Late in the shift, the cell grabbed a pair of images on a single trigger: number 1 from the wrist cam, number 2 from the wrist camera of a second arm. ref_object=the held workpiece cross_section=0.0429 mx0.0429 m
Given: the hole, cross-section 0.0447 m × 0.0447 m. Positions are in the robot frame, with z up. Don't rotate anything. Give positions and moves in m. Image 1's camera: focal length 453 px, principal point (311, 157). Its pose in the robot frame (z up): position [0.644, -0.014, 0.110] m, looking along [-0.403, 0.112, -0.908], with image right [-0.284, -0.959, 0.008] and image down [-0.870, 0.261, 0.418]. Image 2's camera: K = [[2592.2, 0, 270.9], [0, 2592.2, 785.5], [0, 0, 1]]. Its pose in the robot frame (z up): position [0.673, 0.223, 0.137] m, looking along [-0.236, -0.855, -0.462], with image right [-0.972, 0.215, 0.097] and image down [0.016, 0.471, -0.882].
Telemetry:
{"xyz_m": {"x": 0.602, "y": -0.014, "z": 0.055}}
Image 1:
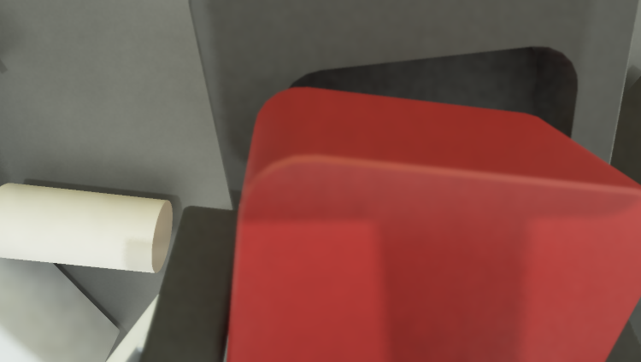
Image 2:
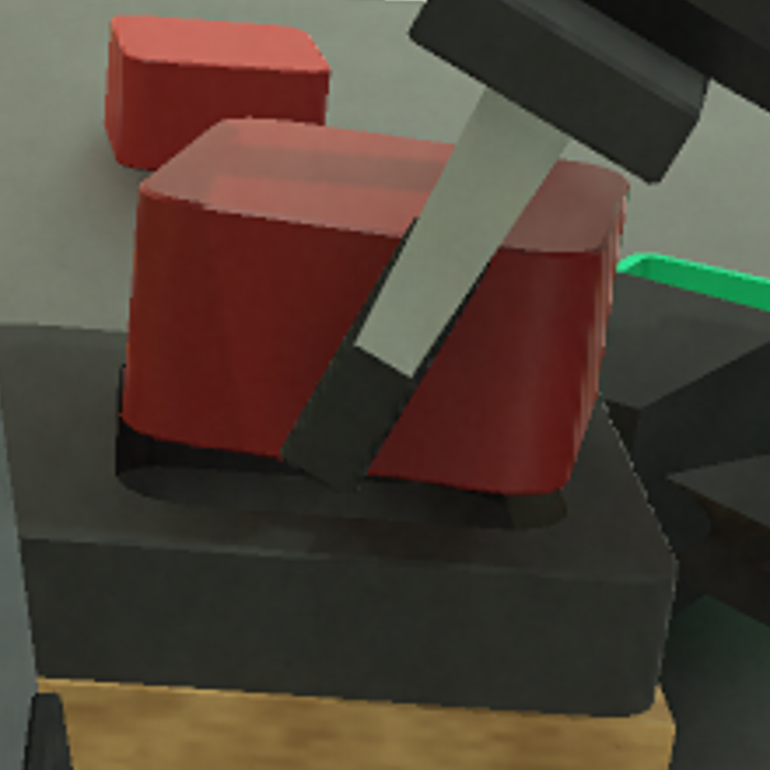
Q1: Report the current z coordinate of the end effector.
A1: 0.055
